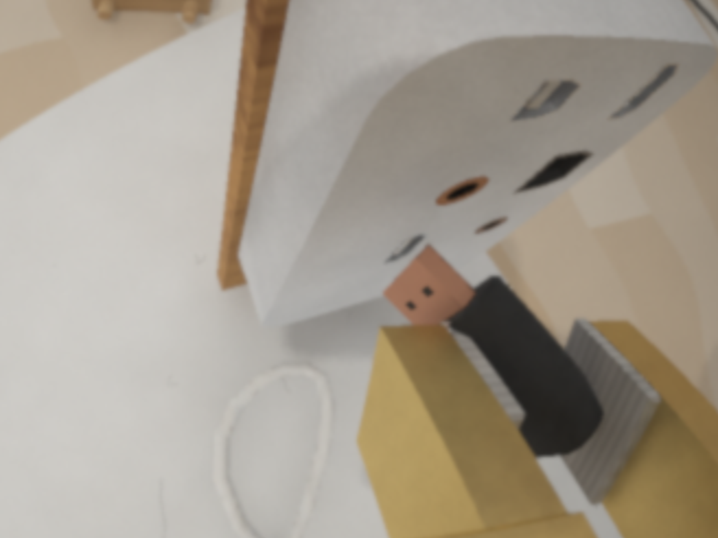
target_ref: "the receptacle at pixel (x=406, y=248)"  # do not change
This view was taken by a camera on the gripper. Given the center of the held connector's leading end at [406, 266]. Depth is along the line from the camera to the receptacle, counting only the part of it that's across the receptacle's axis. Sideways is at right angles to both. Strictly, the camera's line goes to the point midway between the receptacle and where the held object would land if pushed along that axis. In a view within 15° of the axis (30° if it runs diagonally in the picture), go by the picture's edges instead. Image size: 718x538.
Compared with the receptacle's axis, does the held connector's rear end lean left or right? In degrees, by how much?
25° right
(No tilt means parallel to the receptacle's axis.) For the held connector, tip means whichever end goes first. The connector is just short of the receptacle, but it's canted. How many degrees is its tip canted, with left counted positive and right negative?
+25°
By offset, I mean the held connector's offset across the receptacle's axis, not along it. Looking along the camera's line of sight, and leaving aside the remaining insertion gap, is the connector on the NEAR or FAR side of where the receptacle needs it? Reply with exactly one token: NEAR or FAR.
NEAR
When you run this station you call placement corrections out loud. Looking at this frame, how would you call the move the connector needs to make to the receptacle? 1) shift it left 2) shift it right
2
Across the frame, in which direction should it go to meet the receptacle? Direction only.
right
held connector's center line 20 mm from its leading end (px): [503, 368]
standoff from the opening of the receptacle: 10.0 mm
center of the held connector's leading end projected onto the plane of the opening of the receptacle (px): [379, 202]
